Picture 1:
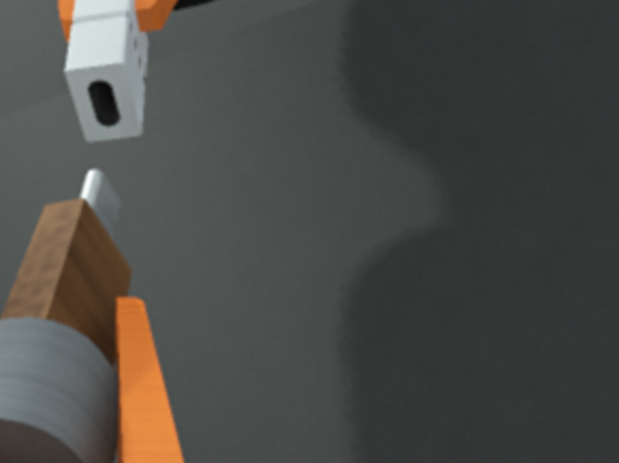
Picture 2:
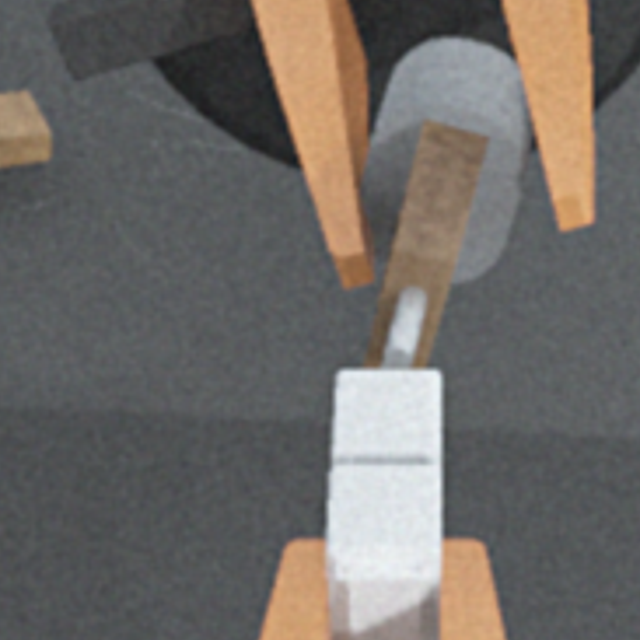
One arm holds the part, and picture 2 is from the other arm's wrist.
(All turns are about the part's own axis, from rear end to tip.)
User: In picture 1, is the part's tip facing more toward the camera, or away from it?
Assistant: Away

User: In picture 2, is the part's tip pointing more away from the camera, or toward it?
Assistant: Toward

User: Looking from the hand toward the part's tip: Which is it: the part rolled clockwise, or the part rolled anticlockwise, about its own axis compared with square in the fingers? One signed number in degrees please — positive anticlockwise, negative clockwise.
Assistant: 28
